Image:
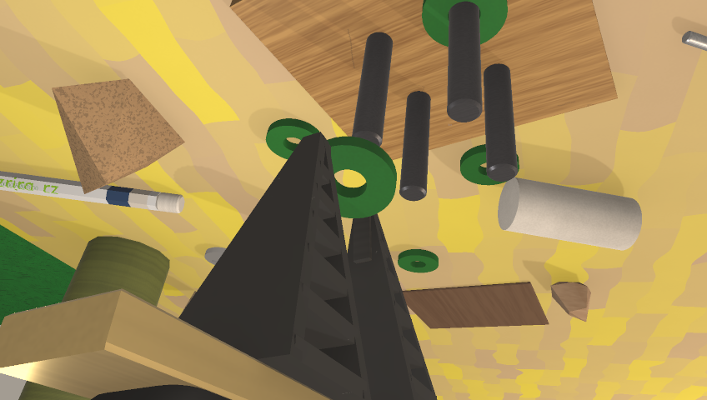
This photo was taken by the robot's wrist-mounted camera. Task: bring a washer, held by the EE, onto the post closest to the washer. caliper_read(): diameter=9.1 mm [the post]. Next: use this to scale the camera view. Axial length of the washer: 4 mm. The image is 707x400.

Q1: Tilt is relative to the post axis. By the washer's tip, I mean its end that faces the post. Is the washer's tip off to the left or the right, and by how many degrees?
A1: The right, 2°
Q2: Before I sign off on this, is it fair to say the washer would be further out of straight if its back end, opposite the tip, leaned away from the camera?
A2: No
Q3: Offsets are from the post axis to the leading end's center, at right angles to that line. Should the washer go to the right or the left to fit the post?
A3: It should go to the right.
